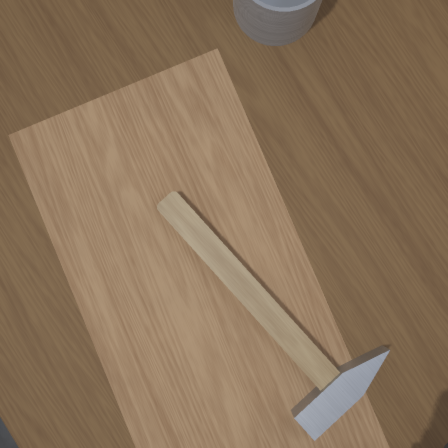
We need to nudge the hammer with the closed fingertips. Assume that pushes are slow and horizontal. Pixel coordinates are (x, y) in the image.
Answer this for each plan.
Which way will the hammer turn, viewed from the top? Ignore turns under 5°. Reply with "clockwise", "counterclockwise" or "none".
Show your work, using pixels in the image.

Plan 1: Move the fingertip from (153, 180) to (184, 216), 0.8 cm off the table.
Center of mass: (324, 380)
The line of the push goes through the center of mass.
That leaves almost no lever to turn it.
Answer: none
